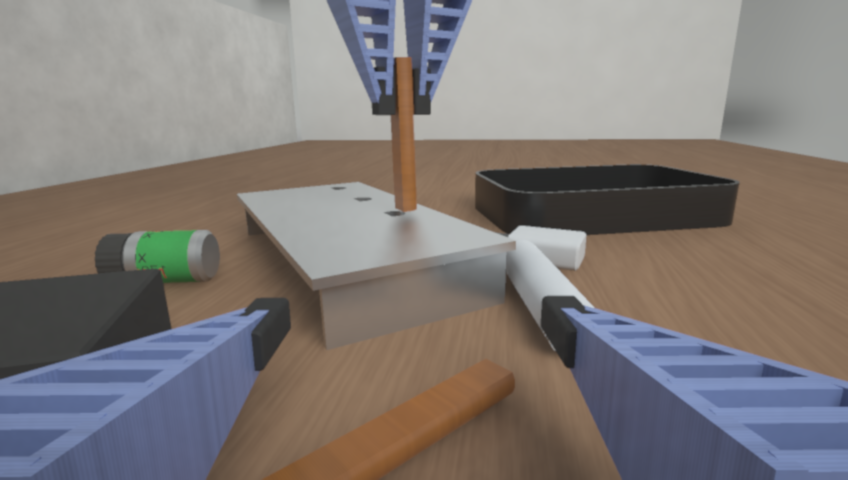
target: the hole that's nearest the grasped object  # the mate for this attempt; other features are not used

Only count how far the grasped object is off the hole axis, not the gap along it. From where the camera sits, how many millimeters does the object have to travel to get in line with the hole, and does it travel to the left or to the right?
6.3 mm, to the left
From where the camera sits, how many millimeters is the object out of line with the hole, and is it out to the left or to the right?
6.3 mm, to the right
